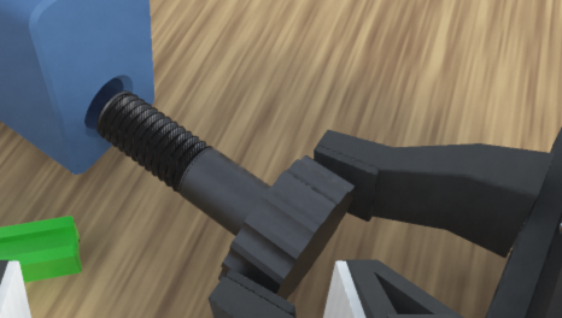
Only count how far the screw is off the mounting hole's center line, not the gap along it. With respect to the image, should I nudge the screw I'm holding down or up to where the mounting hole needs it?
up
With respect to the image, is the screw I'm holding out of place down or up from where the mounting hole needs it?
down
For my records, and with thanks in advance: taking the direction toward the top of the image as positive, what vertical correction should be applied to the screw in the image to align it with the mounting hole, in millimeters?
+1 mm
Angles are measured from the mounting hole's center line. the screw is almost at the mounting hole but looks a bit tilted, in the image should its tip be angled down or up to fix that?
its tip should be angled down.
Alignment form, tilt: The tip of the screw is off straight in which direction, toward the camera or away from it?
The tip is off straight by 3.4° away from the camera.
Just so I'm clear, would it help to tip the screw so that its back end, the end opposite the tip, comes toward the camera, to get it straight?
No
